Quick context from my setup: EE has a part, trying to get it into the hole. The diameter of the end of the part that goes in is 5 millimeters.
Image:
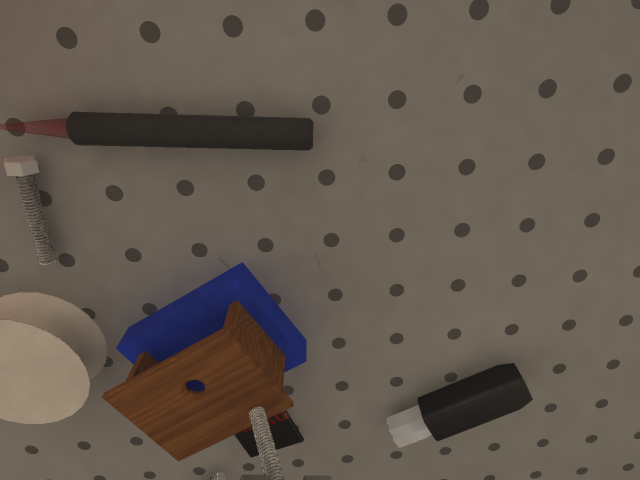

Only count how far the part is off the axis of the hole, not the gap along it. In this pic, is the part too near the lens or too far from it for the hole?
Too far

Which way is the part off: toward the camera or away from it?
Away from the camera, 4 mm.

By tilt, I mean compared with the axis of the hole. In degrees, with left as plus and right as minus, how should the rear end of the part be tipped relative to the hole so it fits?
+18°

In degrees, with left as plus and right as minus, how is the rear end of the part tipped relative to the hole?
-18°

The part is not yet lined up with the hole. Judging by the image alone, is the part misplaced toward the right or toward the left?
Toward the right

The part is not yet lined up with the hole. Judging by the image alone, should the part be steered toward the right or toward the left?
Toward the left

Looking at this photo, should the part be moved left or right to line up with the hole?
It should be moved left.
